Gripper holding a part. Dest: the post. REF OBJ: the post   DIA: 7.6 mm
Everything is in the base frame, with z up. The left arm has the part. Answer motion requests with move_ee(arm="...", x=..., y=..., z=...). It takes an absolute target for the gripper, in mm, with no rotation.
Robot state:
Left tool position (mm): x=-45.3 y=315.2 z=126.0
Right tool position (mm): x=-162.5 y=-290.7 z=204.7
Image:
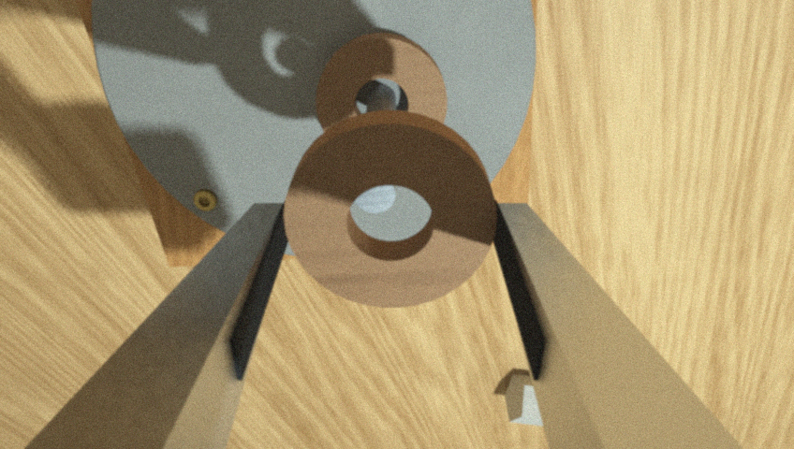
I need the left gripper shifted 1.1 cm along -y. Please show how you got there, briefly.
Now at x=-45.3 y=315.2 z=126.0
Move by x=0.0 y=-11.0 z=0.0
x: -45.3 + 0.0 = -45.3
y: 315.2 - 11.0 = 304.2
z: 126.0 + 0.0 = 126.0
So: move_ee(arm="left", x=-45.3, y=304.2, z=126.0)
